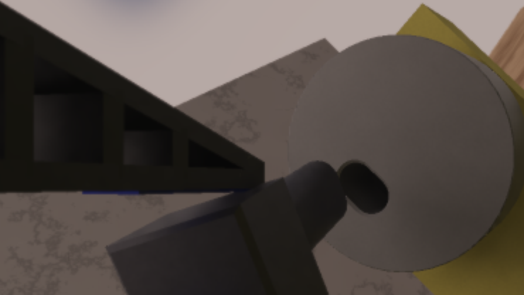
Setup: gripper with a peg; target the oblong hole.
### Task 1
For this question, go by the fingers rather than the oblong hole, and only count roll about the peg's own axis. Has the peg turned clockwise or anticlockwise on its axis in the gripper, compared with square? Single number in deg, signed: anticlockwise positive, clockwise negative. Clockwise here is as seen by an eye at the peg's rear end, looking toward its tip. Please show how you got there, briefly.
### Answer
Across its tip, its midline runs from (310, 161) to (333, 222)
Square in the fingers, that would run from (320, 160) to (324, 223)
So it's rolled about 17° anticlockwise
Final answer: 17
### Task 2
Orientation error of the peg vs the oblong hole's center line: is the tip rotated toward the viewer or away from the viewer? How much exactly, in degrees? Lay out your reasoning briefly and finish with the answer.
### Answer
Tip at (322, 192)
50 mm back along its center line: (240, 261)
If it were straight, that would be at (200, 220)
The difference has a component of 24.9 px toward the viewer
At about 5.26 px/mm, that's 24.9 / 5.26 = 4.7 mm
Its rear end leans asin(4.7 / 50) = 5° that way, so its tip points away from the viewer
Final answer: 5° away
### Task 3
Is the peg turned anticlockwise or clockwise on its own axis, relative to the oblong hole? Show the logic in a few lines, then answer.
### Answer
Across its tip, its midline runs from (310, 161) to (333, 222)
Matched to the oblong hole, that would run from (297, 170) to (347, 213)
So it's rolled about 30° clockwise
Final answer: Clockwise
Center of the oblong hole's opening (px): (362, 188)
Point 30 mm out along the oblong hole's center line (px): (316, 200)
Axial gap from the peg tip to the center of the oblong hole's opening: 24.3 mm
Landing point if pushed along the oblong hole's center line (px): (358, 183)
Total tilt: 11°
